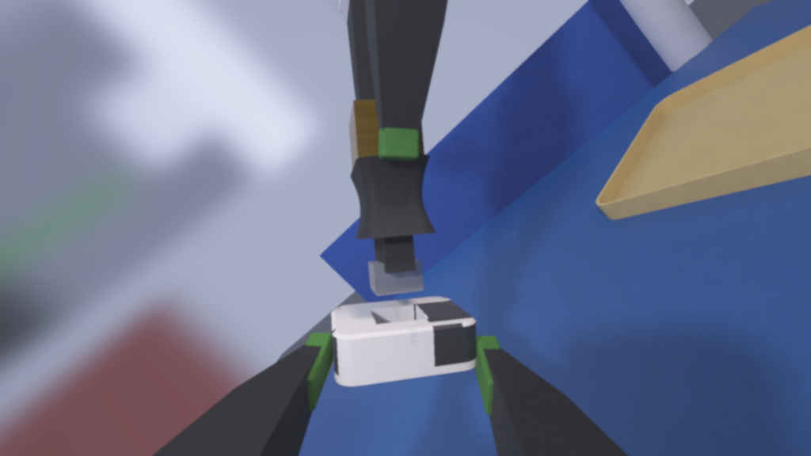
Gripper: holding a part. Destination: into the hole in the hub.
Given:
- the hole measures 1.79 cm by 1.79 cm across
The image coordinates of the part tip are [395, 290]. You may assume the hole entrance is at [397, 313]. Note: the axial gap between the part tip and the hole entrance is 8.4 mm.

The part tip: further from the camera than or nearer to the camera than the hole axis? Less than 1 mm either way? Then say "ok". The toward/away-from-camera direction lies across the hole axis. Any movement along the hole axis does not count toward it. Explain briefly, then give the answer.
Leading end at [395, 290], hole at [397, 313]
Gap along the axis ≈ 8.4 mm
Pushed straight in, it lands at [396, 312]
Its miss has a component of 1.5 px further from the camera
Scale that way ≈ 0.81 px/mm
Offset = 1.5 / 0.81 = 1.9 mm
Answer: further

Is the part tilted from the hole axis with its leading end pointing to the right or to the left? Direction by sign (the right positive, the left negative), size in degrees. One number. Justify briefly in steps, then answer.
Leading end at [395, 290]
30 mm back along its center line: [389, 209]
If it were straight, that would be at [392, 209]
The difference has a component of 3.3 px to the left
At about 2.72 px/mm, that's 3.3 / 2.72 = 1.2 mm
Its tail end leans asin(1.2 / 30) = 2° that way, so its leading end points to the right
Answer: 2

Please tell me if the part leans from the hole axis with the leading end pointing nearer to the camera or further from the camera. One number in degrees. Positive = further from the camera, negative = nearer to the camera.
-5
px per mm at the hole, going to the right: 2.7
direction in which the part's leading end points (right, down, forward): [0.08, 1.00, -0.01]
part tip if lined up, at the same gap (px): [396, 291]
